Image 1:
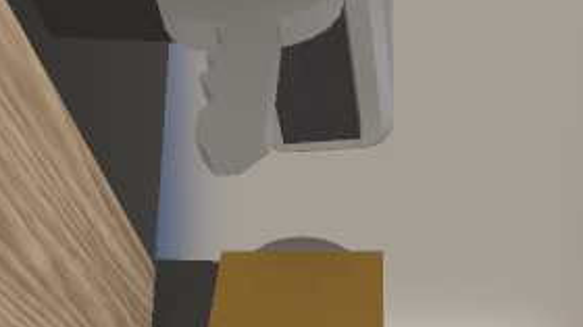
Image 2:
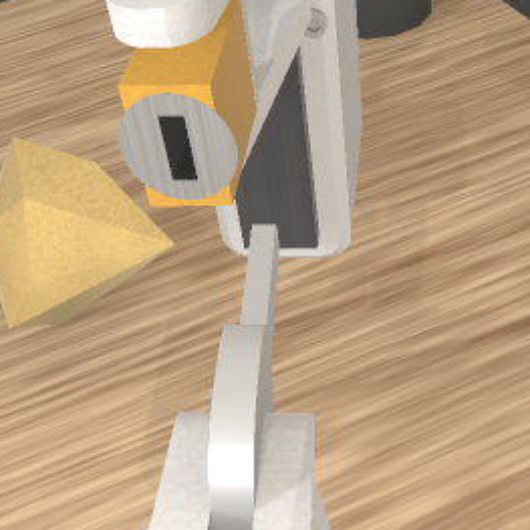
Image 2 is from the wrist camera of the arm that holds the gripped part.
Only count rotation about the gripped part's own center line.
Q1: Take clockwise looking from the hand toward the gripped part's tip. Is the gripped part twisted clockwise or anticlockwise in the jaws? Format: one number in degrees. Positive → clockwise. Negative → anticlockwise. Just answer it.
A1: 0
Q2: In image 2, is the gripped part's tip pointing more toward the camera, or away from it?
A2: away
